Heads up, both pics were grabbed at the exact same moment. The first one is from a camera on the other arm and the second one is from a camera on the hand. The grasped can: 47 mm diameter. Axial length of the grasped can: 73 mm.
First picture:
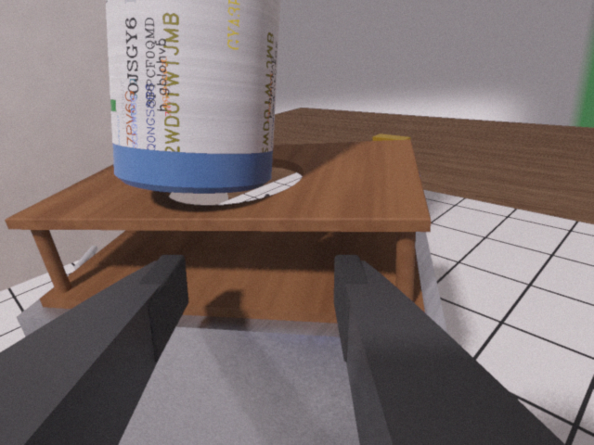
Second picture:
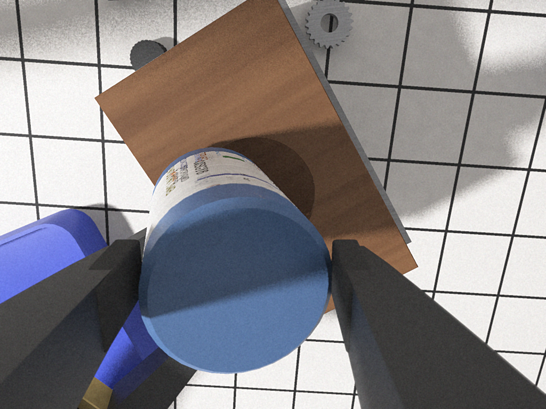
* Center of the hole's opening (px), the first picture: (235, 177)
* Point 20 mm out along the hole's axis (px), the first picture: (226, 120)
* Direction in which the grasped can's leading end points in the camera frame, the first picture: [-0.07, 0.97, 0.25]
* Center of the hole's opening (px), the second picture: (256, 196)
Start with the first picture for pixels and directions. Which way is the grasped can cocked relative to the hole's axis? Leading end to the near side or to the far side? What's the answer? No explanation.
Near side
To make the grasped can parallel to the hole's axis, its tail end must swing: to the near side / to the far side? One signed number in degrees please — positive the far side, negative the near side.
-7.8
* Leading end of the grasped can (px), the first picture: (196, 179)
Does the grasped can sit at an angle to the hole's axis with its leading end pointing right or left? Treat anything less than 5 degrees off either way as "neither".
Left
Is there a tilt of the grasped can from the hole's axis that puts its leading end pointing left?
Yes
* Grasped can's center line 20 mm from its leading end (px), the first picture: (196, 114)
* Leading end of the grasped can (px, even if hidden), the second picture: (212, 205)
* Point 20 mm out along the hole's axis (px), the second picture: (254, 211)
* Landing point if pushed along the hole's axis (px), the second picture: (214, 201)
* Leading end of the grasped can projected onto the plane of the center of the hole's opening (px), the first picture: (199, 195)
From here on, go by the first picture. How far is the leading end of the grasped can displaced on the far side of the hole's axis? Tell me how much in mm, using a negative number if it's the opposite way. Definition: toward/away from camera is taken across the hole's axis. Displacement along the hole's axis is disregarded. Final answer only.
-12
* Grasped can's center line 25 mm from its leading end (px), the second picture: (219, 226)
